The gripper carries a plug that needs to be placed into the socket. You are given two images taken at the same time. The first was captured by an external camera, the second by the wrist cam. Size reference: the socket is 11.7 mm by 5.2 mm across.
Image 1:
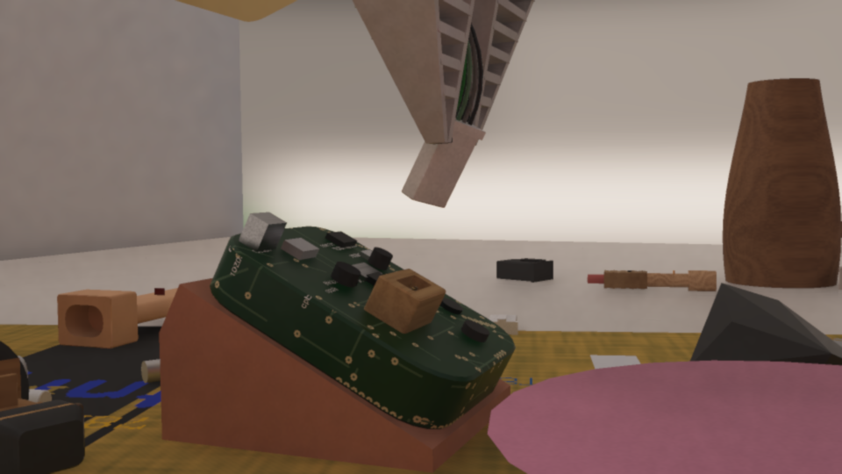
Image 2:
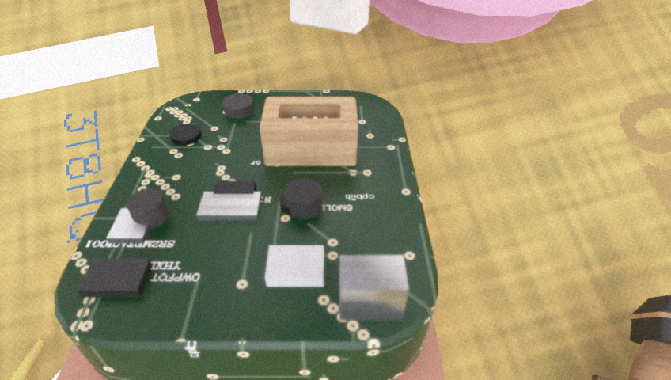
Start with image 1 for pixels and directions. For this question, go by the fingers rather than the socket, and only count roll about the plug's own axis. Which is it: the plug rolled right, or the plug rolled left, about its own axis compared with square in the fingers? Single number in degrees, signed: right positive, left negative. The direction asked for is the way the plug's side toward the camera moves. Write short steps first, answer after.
Across its tip, its midline runs from [416, 196] to [428, 204]
Square in the fingers, that would run from [414, 195] to [431, 205]
So it's rolled about 25° left
Answer: -25
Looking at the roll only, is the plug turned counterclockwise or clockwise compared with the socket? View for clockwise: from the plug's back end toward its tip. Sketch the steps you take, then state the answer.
Across its tip, its midline runs from [416, 196] to [428, 204]
Matched to the socket, that would run from [414, 195] to [431, 205]
So it's rolled about 25° clockwise
Answer: Clockwise
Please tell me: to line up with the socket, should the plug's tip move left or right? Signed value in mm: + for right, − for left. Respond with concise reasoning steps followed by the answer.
Tip at [422, 200], socket at [414, 282]
Gap along the axis ≈ 18.6 mm
Pushed straight in, it lands at [388, 272]
Its miss has a component of 27.7 px left
Scale that way ≈ 4.35 px/mm
Offset = 27.7 / 4.35 = 6.4 mm
Answer: +6.4
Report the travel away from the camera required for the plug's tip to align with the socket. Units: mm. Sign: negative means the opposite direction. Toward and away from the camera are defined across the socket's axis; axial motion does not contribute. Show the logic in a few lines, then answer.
Image 1: tip at [422, 200], socket at [414, 282]
Image 2: tip at [329, 23], socket at [309, 110]
Let g be the gap along the axis, d the offset away from image 1's camera, and s the offset to the right in image 1
s ≈ -6.4 mm
In image 1 it looks 17.4 mm out along the axis: 0.96 g + 0.27 d = 17.4
In image 2 it looks 3.4 mm across the axis (right is positive): -0.97 d - 0.25 s = 3.4
Solving: g = 18.6 mm, d = -1.9 mm
Answer: +1.9
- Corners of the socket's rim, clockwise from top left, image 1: [395, 280], [414, 274], [432, 285], [414, 291]
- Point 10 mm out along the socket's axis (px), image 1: [432, 244]
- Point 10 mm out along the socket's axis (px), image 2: [307, 61]
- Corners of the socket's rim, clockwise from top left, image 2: [280, 103], [340, 103], [340, 118], [277, 118]
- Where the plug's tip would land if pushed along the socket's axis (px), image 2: [329, 127]
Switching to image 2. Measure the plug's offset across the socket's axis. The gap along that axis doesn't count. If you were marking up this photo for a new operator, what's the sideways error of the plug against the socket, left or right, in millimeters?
Right, 3.5 mm
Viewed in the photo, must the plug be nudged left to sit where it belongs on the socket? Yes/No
Yes
